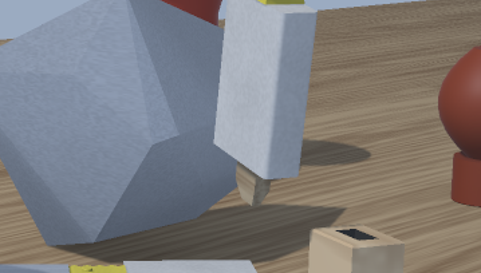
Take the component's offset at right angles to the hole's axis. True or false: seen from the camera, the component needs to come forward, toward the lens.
True
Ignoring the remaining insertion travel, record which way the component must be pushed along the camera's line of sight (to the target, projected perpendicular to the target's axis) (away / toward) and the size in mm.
Toward, 8 mm
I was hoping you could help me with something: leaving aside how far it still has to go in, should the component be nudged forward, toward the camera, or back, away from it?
forward
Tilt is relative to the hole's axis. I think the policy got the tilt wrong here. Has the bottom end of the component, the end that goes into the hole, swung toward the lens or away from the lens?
away
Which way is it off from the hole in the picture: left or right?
Left
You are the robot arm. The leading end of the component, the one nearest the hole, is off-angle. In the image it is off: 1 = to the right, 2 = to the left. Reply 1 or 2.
2
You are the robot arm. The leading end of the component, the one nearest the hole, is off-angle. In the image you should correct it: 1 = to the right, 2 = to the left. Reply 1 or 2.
1
